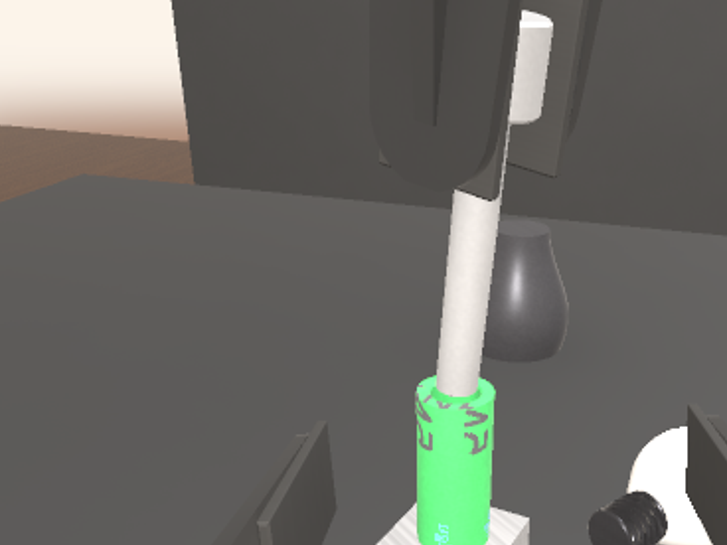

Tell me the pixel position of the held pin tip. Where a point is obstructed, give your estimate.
(456,386)
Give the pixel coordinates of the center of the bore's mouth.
(455,391)
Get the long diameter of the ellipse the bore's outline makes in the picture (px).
51
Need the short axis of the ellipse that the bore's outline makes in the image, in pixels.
23
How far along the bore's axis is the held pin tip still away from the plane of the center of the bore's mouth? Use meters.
0.002 m
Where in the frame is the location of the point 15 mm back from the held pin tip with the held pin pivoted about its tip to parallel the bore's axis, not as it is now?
(458,296)
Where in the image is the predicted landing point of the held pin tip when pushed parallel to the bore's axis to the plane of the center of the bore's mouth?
(456,397)
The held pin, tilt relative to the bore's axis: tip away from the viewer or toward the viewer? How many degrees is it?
4° away
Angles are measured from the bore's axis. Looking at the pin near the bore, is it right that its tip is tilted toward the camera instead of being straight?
No
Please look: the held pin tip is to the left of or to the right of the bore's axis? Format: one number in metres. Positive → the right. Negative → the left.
0.000
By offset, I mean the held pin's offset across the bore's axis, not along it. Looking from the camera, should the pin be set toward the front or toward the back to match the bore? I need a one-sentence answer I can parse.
It should be set toward the back.
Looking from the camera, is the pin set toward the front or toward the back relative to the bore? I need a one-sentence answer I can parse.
It is set toward the front.
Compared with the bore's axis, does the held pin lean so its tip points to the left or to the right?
Left
